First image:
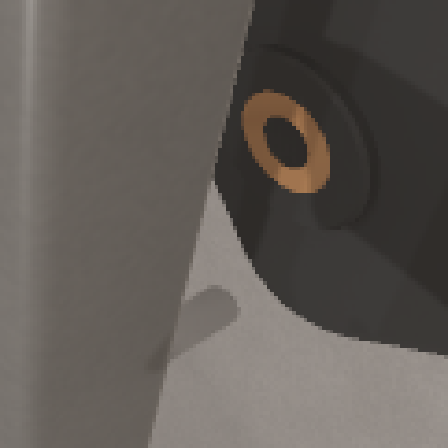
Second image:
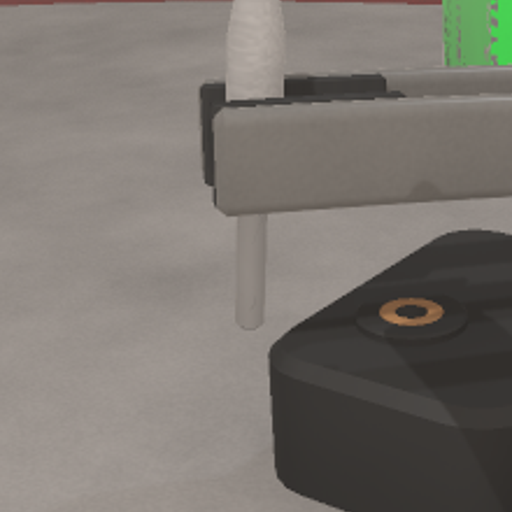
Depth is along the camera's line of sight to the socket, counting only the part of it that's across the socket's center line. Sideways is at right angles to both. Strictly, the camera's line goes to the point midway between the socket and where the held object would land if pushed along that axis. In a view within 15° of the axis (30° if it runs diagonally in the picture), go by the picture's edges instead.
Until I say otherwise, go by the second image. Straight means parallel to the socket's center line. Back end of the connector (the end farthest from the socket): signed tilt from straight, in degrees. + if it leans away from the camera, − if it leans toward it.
-3.1°
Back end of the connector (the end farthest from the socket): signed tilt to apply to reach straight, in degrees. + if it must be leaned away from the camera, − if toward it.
3.1°
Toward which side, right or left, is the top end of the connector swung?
right
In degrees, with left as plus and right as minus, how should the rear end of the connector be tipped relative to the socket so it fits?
+4.6°
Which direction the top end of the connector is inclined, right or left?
It is inclined to the right.
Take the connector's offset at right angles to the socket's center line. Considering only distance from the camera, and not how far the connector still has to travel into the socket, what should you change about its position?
Move it farther from the camera
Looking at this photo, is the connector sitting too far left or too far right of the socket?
It's sitting too far left.
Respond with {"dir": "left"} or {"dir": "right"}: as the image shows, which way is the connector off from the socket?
{"dir": "left"}
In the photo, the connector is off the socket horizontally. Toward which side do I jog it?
The right side
